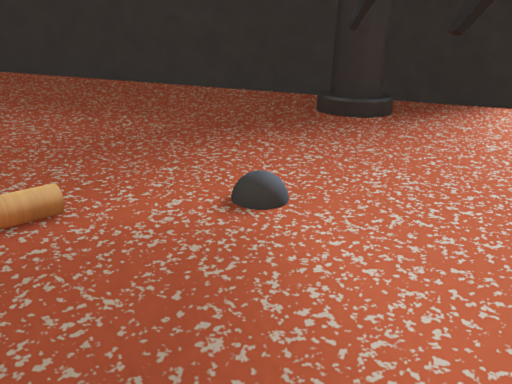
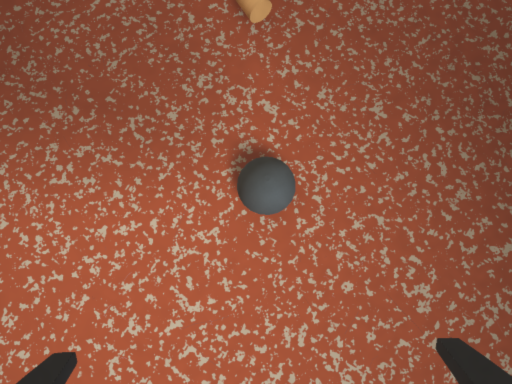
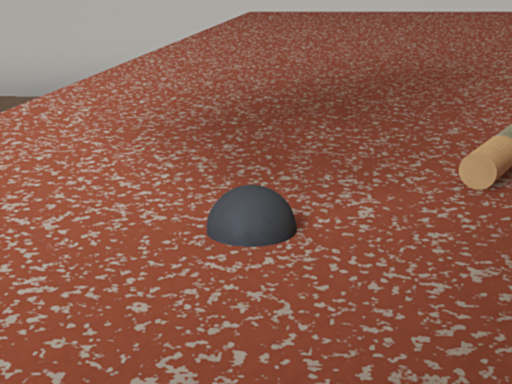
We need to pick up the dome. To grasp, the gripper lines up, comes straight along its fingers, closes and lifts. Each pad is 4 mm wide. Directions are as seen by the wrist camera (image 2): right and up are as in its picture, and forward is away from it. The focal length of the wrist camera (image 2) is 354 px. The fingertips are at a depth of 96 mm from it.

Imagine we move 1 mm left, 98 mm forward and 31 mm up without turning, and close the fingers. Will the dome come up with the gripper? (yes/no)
no

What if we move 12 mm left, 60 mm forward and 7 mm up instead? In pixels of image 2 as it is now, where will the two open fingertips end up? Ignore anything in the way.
(119, 277) and (340, 270)
